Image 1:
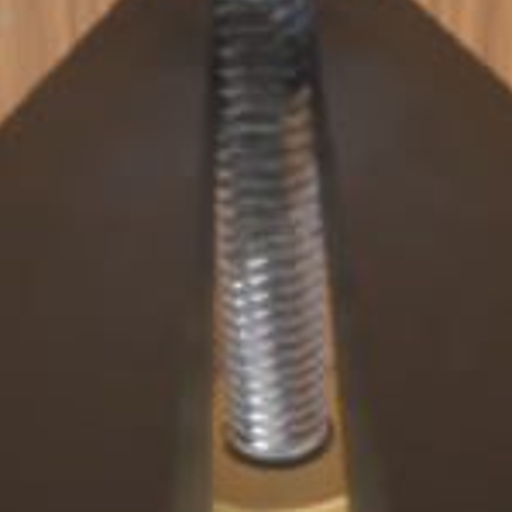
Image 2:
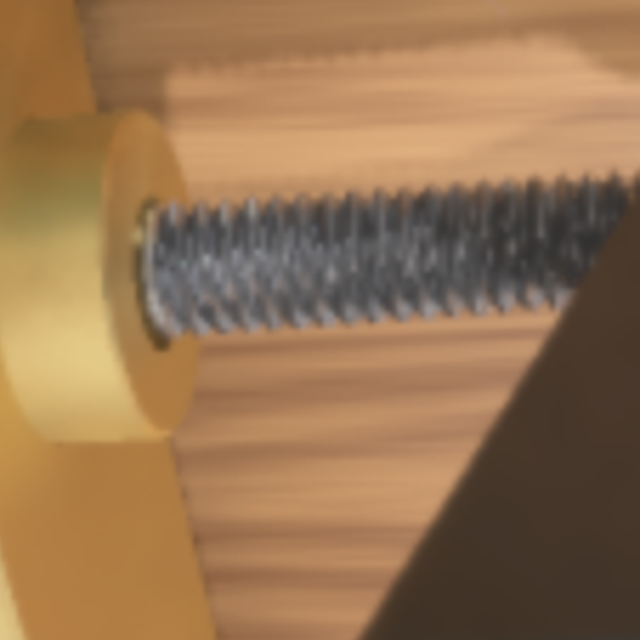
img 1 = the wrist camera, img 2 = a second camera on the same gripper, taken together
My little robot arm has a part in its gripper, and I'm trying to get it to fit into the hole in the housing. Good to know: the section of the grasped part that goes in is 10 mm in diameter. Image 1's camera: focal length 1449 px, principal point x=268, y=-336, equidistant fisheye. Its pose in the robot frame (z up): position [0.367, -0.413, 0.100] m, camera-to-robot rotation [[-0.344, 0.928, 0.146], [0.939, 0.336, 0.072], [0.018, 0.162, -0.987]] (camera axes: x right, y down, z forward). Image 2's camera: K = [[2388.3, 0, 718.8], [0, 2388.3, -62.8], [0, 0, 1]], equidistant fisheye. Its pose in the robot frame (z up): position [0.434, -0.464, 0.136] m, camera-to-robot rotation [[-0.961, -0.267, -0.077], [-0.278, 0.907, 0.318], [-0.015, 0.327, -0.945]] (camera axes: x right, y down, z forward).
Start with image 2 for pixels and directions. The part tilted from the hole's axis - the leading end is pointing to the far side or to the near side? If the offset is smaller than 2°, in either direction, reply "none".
none

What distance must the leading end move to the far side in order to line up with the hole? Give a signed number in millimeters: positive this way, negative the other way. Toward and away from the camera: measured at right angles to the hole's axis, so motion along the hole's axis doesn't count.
-0.4
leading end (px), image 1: x=276, y=430
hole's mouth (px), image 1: x=277, y=434
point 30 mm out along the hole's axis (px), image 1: x=267, y=172
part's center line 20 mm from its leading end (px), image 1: x=270, y=263
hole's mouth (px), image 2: x=156, y=273
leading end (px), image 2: x=160, y=270
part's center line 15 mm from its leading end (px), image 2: x=363, y=256
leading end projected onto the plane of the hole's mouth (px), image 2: x=158, y=270
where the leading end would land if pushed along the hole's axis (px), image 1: x=276, y=431
